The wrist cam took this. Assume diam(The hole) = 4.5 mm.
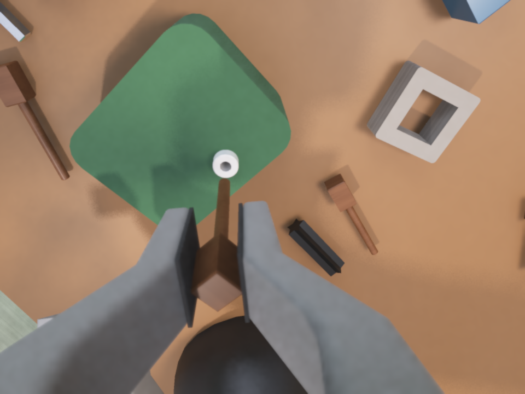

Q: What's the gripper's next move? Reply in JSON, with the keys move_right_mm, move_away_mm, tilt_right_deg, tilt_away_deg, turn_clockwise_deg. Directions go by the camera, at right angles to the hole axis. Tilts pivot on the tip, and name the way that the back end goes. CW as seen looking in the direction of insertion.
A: {"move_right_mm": 0.0, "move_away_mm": 0.0, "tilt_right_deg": 0, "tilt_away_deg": 0, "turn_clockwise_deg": 0}
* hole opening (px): (225, 166)
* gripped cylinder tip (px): (224, 182)
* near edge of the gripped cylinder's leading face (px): (224, 177)
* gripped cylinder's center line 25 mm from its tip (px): (222, 220)
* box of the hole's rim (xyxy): [219, 161, 231, 171]
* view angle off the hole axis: 26.0°
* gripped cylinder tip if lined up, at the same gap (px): (224, 182)
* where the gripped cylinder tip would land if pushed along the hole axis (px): (225, 166)
